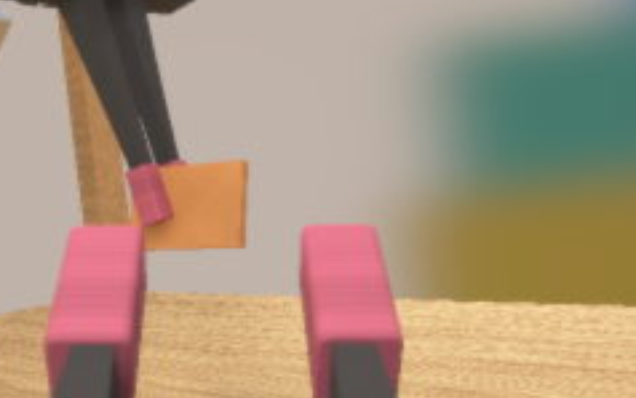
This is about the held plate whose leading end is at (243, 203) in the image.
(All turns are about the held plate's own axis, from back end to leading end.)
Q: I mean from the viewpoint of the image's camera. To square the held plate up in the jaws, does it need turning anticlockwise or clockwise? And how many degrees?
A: Anticlockwise, 14°
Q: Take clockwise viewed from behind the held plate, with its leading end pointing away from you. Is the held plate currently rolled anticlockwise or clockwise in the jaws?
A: Anticlockwise
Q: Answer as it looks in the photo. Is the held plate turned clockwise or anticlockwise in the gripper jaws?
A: Clockwise
